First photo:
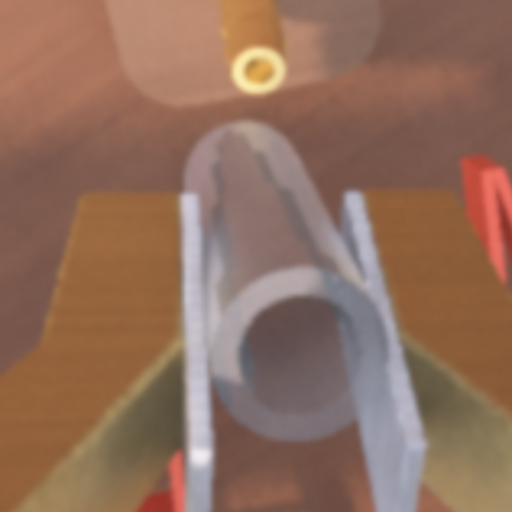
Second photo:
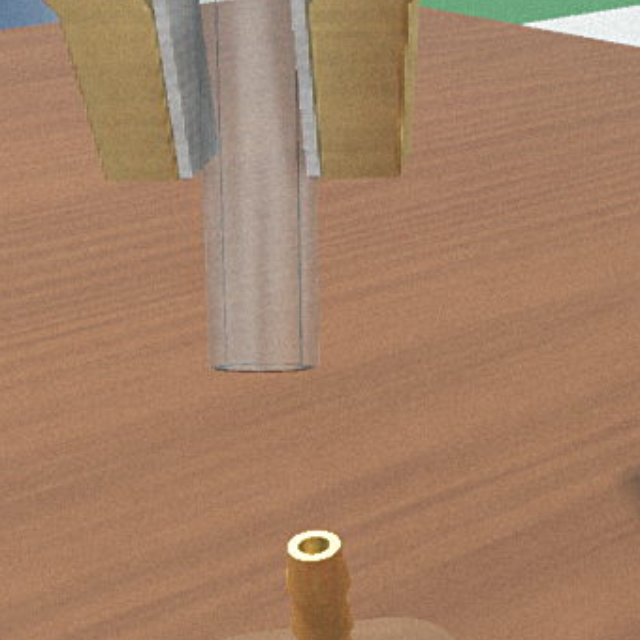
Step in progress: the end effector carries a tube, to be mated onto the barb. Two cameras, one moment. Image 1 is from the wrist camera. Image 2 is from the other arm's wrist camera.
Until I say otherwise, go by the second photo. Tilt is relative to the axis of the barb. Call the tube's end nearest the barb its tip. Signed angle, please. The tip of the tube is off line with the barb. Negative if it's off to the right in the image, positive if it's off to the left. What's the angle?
5.7°
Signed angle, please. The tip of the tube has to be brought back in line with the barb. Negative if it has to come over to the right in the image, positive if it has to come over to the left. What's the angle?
-5.7°
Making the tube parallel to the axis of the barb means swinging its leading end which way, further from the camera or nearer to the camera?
Further
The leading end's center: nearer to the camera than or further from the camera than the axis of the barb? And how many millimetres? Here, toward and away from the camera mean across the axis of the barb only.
Further, 2.0 mm
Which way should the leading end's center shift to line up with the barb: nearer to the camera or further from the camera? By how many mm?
Nearer, 2.0 mm
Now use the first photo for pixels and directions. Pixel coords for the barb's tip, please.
[258, 70]
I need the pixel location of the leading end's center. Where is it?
[242, 178]
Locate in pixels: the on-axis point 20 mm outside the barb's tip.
[272, 157]
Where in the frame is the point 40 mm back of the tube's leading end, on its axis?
[288, 318]
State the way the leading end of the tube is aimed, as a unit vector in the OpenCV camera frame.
[-0.12, -0.10, 0.99]
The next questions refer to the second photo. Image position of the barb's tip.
[313, 545]
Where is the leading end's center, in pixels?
[264, 367]
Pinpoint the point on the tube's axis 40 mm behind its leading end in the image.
[256, 22]
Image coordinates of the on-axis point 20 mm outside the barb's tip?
[299, 412]
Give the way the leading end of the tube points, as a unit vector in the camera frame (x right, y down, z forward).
[0.00, 0.98, 0.20]
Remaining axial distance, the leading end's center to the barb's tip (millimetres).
25.6 mm
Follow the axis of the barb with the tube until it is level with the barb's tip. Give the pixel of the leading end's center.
[286, 540]
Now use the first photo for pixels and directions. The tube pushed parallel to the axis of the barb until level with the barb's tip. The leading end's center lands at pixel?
[229, 64]
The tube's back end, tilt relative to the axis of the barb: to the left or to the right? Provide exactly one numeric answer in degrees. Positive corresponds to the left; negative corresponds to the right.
-3.8
